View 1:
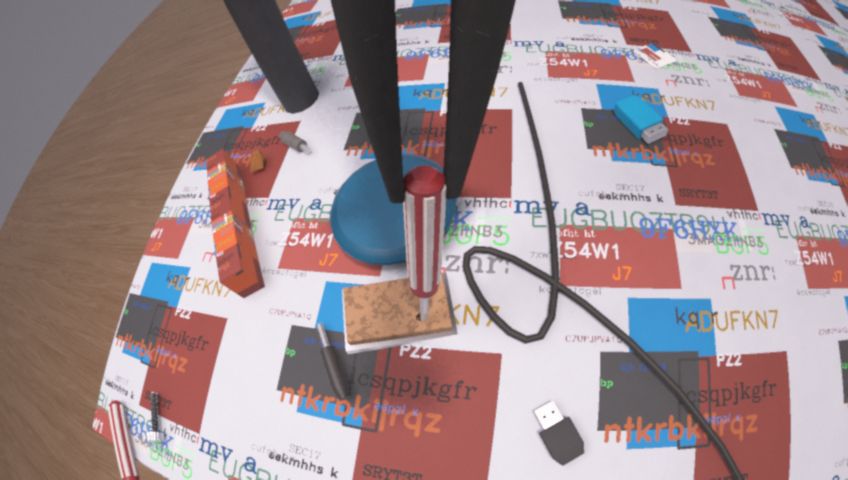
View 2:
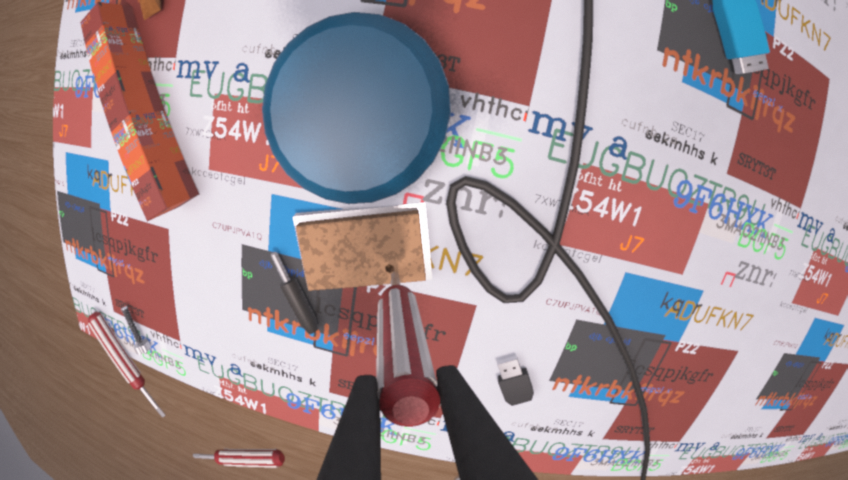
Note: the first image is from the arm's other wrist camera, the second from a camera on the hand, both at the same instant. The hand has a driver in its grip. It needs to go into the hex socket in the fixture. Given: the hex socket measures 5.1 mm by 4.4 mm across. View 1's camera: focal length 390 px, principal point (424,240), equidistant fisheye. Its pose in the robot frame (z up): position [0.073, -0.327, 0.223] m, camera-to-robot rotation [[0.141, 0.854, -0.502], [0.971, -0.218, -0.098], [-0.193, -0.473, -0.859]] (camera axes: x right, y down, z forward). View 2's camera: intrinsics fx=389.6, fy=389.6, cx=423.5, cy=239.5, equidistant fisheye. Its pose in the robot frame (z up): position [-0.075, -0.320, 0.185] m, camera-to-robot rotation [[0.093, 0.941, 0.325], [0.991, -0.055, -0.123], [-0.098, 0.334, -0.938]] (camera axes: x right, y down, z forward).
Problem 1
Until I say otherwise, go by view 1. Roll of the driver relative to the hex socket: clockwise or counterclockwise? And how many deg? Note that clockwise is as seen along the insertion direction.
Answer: Unclear from this view: probably between 15° clockwise and 13° counterclockwise. I'd look again from closer, or from another side.

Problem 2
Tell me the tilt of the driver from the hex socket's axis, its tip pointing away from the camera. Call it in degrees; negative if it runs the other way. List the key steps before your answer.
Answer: If it were straight, the driver would be seen about 19° from end-on
It's seen about 26° from end-on
Its rear end leans 26 - 19 = 7° farther from the camera, so its tip points closer to the camera
So: -7

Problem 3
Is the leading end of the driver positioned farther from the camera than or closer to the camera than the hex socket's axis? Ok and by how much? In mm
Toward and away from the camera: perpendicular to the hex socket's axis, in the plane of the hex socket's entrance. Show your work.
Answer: View 1: tip at (424,318), hex socket at (419,317)
View 2: tip at (394,275), hex socket at (389,268)
Let g be the gap along the axis, d the offset away from view 1's camera, and s the offset to the right in view 1
s ≈ 2.3 mm
In view 1 it looks -1.5 mm out along the axis: 0.33 g + 0.94 d - 0.01 s = -1.5
In view 2 it looks 3.1 mm out along the axis: 0.4 g - 0.85 d - 0.35 s = 3.1
Solving: g = 3.7 mm, d = -2.9 mm
So: Closer, 2.9 mm

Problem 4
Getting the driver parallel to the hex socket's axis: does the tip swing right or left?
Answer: Right
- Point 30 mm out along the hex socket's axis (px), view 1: (414,298)
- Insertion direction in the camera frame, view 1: [0.08, 0.50, 0.87]
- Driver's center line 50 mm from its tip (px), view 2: (399,314)
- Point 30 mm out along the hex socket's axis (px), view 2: (385,296)
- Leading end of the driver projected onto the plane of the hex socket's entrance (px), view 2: (395,272)
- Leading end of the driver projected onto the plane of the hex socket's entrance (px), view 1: (424,320)

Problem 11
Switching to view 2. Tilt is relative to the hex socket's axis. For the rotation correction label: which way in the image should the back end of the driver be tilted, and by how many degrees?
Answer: Left, 4°

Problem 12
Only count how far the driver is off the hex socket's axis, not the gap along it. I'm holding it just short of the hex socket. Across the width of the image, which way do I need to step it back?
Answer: To the left.

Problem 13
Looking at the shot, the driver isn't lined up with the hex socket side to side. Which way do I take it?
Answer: Left
